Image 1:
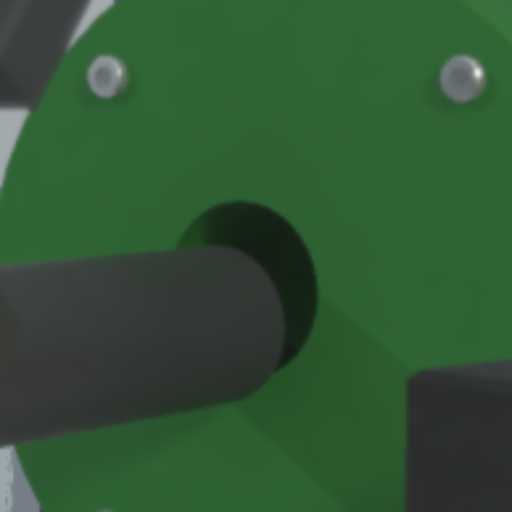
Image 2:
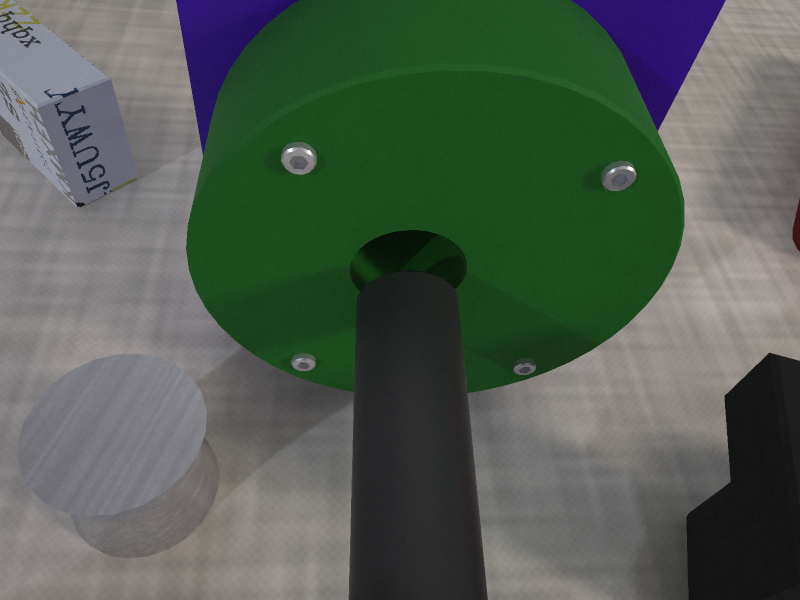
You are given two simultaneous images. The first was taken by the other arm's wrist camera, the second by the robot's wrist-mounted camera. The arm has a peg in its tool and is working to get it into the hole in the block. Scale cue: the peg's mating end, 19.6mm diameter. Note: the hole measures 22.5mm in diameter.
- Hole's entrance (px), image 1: (241, 290)
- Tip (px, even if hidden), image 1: (227, 323)
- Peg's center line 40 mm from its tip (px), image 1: (15, 354)
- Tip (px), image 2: (407, 296)
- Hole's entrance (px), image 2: (408, 270)
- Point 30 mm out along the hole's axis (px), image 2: (418, 411)
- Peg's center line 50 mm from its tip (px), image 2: (416, 566)
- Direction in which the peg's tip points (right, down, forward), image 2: [-0.02, -0.79, 0.61]
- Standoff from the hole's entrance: 3 mm
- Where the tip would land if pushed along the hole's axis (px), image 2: (406, 283)
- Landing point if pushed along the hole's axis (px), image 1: (241, 321)
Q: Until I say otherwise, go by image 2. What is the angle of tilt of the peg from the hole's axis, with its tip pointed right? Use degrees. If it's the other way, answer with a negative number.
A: +1
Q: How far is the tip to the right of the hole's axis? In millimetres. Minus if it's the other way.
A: -1
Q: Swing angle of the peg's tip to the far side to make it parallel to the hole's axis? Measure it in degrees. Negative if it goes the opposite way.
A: 0
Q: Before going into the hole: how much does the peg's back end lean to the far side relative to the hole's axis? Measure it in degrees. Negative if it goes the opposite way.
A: 0
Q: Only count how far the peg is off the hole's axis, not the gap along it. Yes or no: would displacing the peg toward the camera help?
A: Yes
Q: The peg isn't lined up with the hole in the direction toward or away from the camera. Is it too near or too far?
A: Too far
